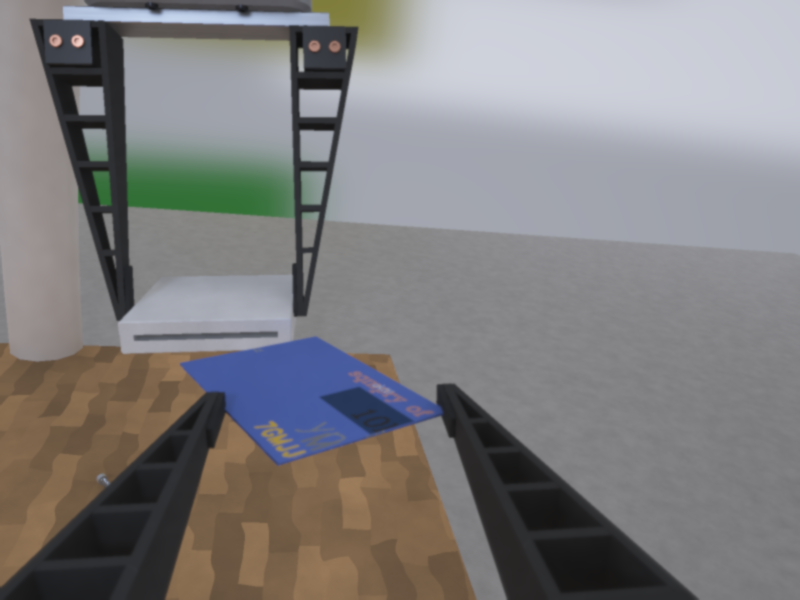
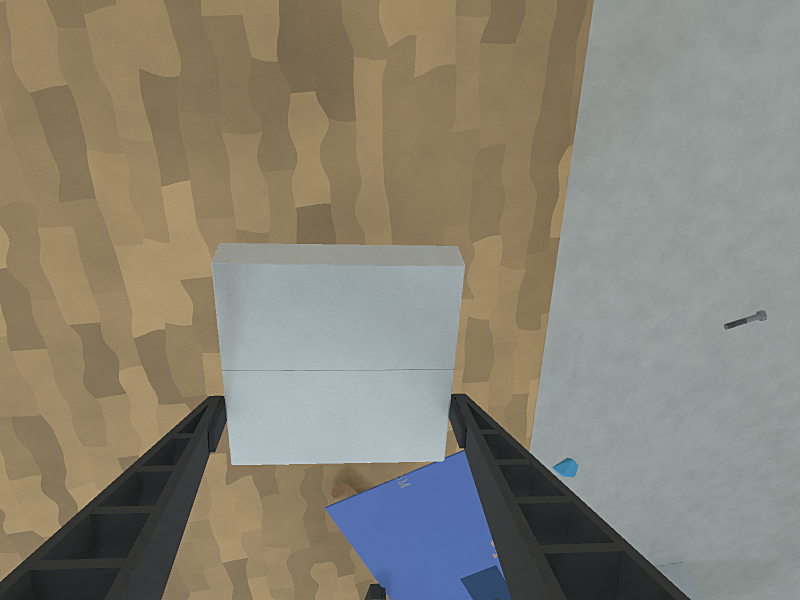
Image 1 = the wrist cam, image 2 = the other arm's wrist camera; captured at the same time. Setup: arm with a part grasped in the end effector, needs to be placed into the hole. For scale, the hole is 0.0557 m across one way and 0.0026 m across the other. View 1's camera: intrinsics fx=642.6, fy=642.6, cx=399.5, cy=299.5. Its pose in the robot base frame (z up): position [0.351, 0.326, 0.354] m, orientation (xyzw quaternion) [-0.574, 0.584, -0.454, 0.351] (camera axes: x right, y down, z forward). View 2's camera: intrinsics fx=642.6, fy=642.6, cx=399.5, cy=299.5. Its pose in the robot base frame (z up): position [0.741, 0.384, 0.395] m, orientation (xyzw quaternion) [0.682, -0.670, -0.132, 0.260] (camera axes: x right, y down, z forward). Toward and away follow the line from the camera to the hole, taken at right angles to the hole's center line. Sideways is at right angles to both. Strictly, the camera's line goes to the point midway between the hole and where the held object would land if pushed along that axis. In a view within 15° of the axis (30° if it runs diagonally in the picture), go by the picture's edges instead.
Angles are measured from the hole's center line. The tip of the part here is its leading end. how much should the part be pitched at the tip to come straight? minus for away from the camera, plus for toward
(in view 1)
+14.1°
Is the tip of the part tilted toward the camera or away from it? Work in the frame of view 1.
away
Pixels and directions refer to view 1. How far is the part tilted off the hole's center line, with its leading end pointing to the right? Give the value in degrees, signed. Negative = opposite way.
-24.2
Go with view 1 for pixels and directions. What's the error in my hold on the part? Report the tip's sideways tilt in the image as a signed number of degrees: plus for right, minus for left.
-24.2°
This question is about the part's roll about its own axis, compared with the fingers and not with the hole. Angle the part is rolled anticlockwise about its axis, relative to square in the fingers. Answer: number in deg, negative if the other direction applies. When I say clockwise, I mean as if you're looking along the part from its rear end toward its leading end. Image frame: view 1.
0.6
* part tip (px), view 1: (251, 349)
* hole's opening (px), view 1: (206, 336)
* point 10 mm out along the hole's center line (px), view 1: (201, 345)
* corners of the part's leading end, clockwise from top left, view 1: (183, 361), (312, 336), (312, 338), (183, 364)
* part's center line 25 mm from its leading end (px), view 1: (278, 369)
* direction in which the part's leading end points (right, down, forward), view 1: [-0.56, -0.21, 0.80]
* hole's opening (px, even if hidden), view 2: (339, 449)
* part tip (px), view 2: (396, 478)
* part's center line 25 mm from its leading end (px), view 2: (426, 526)
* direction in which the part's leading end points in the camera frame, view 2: [-0.42, -0.80, -0.43]
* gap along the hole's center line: 13.7 mm
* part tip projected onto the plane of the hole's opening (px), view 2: (398, 446)
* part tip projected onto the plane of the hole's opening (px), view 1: (255, 337)
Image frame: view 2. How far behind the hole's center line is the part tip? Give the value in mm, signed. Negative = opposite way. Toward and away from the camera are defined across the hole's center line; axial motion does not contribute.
2.1
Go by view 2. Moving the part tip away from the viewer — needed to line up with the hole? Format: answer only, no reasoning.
no
